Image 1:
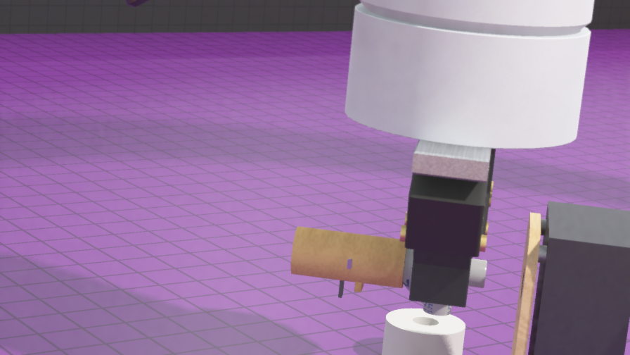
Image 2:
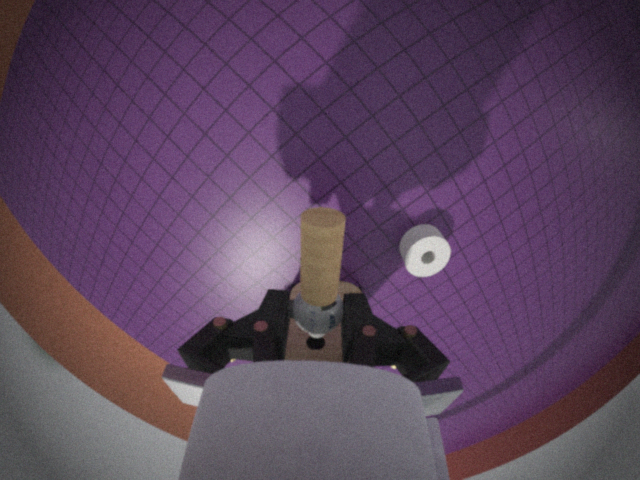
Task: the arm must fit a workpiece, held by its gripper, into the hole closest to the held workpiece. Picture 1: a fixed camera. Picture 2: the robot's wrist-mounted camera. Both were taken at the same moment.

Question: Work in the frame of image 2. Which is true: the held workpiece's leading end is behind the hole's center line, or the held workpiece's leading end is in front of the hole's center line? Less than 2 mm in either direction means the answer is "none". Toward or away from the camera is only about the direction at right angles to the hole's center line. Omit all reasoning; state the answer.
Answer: none
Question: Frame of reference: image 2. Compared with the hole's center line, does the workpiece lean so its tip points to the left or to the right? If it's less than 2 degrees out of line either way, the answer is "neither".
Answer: neither
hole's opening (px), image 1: (522, 284)
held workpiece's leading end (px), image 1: (485, 274)
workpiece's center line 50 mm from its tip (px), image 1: (315, 252)
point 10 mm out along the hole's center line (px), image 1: (488, 279)
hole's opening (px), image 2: (315, 342)
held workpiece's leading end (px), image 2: (316, 331)
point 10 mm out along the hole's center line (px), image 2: (316, 329)
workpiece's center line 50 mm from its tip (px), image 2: (322, 233)
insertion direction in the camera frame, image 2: [-0.04, 0.85, 0.52]
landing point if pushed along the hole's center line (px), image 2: (316, 344)
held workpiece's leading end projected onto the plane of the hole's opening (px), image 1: (523, 279)
